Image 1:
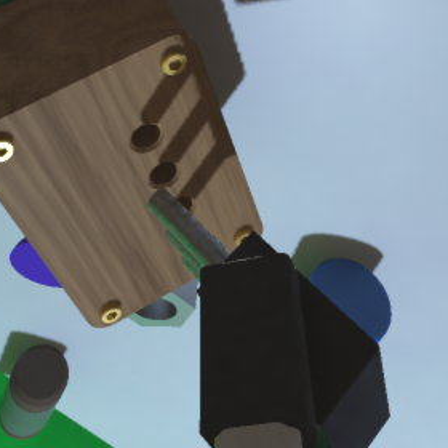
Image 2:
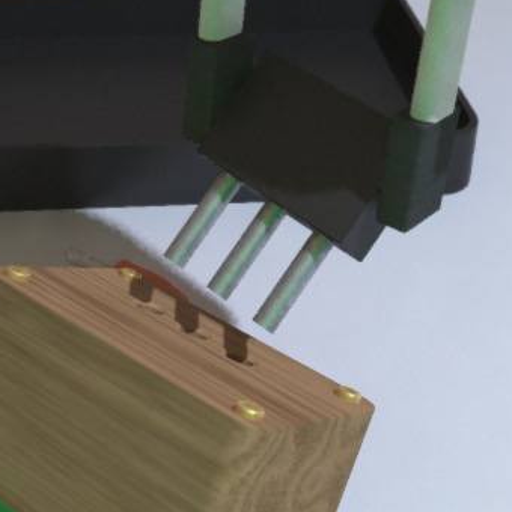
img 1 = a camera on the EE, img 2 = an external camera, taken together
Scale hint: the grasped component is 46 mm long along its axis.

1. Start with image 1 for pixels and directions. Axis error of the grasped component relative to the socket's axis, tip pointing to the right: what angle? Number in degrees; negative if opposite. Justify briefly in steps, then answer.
Tip at x=174, y=228
30 mm back along its center line: x=285, y=342
If it were straight, that would be at x=237, y=371
The difference has a component of 56.4 px to the right
At about 6.18 px/mm, that's 56.4 / 6.18 = 9.1 mm
Its back end leans asin(9.1 / 30) = 18° that way, so its tip points to the left
Answer: -18
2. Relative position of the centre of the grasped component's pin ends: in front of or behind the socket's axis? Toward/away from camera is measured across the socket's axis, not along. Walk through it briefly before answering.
Image 1: tip at x=174, y=228, socket at x=164, y=175
Image 2: tip at x=216, y=293, socket at x=193, y=331
Let g be the gap along the axis, d the offset away from image 1's camera, and s the offset to the right in image 1
s ≈ -2.6 mm
In image 1 it looks 9.9 mm out along the axis: 0.75 g + 0.67 d + 0.01 s = 9.9
In image 2 it looks 8.3 mm out along the axis: 0.96 g - 0.15 d + 0.22 s = 8.3
Solving: g = 9.8 mm, d = 3.8 mm
Answer: Behind
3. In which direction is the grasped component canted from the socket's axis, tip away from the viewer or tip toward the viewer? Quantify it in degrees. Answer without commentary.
7 deg toward
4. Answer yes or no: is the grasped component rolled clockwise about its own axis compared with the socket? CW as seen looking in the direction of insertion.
No
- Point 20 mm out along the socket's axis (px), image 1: x=200, y=251
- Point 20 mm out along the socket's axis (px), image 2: x=226, y=237
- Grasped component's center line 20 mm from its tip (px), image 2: x=275, y=208
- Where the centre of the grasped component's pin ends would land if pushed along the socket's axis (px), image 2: x=200, y=340
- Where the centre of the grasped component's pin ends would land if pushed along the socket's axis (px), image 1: x=158, y=192
